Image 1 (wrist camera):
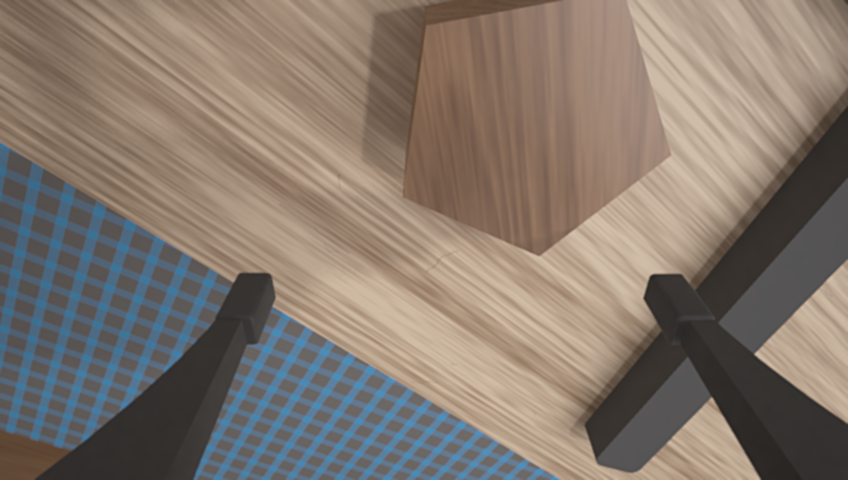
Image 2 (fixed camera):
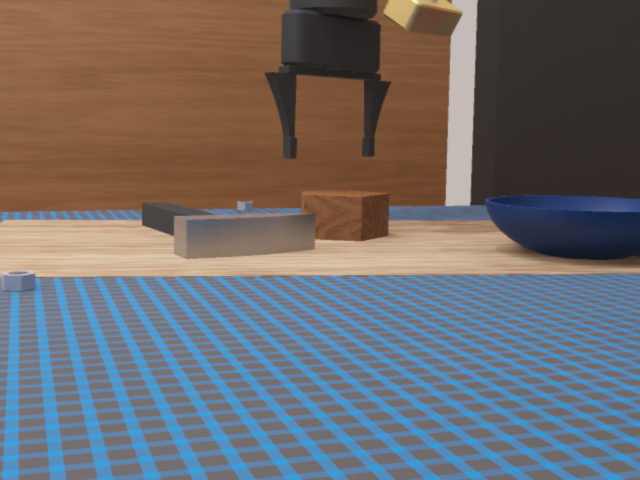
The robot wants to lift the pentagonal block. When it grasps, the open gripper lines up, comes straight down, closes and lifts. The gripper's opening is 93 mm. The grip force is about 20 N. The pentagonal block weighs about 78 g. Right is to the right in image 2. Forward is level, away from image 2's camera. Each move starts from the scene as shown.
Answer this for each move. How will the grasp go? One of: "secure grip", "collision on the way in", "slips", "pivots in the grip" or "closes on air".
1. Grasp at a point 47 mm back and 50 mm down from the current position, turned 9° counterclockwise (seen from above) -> collision on the way in
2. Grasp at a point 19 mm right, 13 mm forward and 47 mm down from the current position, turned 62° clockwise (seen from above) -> closes on air
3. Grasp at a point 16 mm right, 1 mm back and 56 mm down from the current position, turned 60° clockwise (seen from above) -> slips
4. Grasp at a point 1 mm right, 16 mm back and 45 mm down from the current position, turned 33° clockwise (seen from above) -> secure grip
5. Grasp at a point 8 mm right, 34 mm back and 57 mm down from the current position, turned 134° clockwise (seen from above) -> secure grip
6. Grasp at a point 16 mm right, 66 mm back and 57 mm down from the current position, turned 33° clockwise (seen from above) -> slips
